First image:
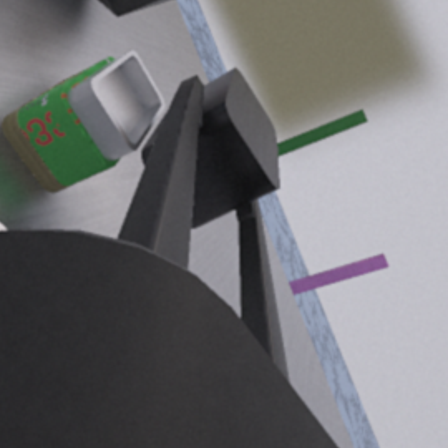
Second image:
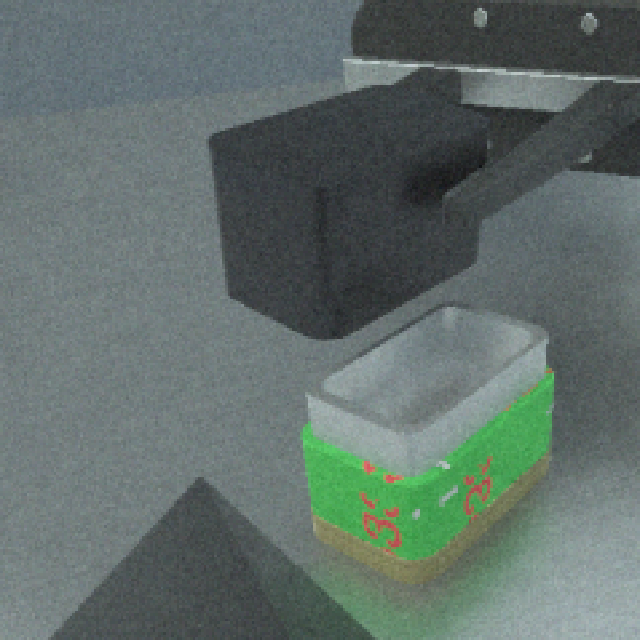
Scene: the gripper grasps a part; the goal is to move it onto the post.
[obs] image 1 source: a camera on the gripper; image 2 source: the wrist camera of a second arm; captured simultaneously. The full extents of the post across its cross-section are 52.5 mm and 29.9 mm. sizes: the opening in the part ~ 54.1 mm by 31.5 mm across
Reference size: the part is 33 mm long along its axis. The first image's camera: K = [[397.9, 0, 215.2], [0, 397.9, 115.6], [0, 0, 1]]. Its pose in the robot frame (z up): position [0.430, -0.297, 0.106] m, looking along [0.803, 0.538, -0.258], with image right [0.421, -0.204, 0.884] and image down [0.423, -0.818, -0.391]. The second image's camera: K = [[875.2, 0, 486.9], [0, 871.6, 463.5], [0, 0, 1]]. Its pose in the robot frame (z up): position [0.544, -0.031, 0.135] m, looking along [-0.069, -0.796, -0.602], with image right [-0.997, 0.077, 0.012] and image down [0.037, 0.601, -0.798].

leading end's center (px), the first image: [182, 159]
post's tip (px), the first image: [134, 95]
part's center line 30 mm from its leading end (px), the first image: [247, 124]
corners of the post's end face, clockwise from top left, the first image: [87, 81], [134, 48], [166, 104], [134, 155]
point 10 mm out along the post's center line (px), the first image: [155, 85]
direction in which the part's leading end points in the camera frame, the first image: [-0.84, 0.47, 0.28]
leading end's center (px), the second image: [358, 272]
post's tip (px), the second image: [433, 359]
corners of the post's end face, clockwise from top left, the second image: [296, 390], [449, 297], [555, 331], [411, 439]
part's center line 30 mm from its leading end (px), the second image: [357, 145]
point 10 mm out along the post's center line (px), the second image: [431, 318]
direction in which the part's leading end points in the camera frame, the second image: [-0.08, 0.76, 0.65]
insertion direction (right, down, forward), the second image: [-0.01, 0.80, 0.60]
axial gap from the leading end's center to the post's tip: 8 mm
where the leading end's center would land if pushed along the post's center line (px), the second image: [361, 304]
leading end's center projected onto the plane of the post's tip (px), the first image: [164, 167]

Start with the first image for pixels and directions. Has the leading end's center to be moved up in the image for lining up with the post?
yes

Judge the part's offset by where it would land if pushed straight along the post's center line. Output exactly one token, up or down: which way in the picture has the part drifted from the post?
down

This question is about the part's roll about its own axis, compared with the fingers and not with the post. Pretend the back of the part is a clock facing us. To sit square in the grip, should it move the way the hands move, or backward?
It should move backward, 12°.

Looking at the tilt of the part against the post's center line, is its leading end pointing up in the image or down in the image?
down

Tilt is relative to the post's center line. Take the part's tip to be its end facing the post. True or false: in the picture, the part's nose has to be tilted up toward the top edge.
True

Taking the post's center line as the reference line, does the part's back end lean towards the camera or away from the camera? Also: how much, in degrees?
towards, 1°

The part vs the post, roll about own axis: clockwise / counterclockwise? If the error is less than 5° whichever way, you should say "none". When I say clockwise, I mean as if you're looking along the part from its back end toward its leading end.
none

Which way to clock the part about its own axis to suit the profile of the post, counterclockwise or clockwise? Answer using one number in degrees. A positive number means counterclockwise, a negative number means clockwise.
1
